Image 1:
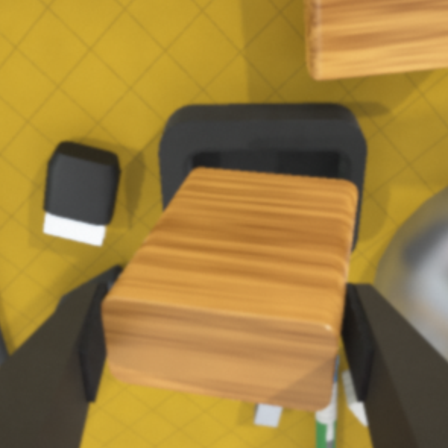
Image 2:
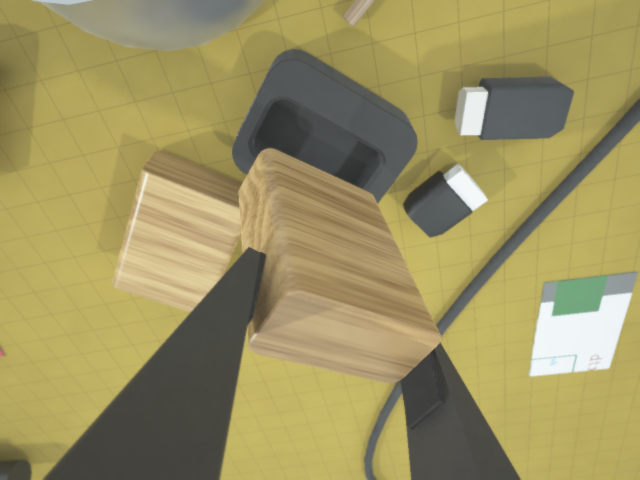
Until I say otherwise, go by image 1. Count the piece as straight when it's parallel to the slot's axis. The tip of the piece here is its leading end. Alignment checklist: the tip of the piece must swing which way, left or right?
left
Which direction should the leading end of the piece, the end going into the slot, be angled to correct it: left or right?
left
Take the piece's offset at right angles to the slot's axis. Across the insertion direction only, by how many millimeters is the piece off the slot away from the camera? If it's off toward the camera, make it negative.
-6.4 mm
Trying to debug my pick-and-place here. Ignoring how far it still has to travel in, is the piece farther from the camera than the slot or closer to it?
Closer
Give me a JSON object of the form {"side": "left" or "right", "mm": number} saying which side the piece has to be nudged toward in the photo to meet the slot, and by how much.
{"side": "left", "mm": 0.9}
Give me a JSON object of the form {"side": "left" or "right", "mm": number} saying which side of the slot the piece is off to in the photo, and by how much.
{"side": "right", "mm": 0.9}
